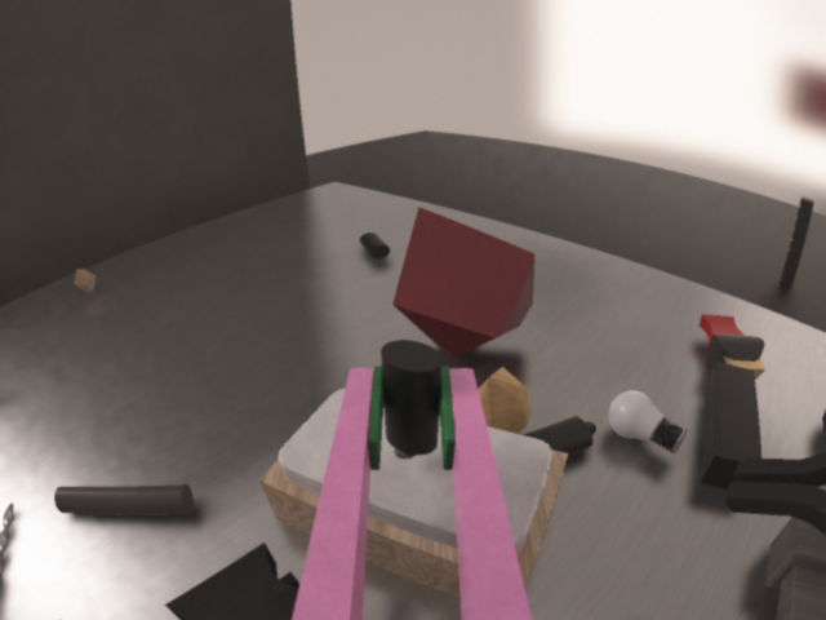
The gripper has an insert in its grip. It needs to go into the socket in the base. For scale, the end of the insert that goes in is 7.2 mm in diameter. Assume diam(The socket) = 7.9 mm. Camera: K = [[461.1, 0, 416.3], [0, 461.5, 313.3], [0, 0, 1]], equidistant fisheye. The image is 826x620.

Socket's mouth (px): (406, 450)
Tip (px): (411, 450)
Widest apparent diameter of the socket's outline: 25 px
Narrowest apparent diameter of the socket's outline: 18 px
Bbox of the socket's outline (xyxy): [393, 441, 418, 459]
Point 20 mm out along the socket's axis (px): (401, 403)
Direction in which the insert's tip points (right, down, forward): [-0.01, 0.83, 0.56]
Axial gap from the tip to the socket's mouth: 5 mm
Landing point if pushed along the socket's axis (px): (412, 462)
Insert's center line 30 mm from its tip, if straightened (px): (405, 372)
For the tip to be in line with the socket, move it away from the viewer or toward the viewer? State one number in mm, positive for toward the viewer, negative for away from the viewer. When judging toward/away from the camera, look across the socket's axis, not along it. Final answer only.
-5
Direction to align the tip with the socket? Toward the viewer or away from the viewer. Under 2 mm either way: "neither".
Away
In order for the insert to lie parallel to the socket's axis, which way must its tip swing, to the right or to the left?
Right
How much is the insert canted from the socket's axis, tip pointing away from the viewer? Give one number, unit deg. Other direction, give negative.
+4
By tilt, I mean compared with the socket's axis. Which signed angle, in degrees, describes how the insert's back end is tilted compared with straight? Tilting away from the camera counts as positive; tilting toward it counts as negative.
-4°
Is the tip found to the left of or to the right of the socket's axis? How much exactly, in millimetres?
Right, 2 mm
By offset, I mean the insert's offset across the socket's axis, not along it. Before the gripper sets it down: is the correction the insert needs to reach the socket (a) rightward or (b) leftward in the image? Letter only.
b
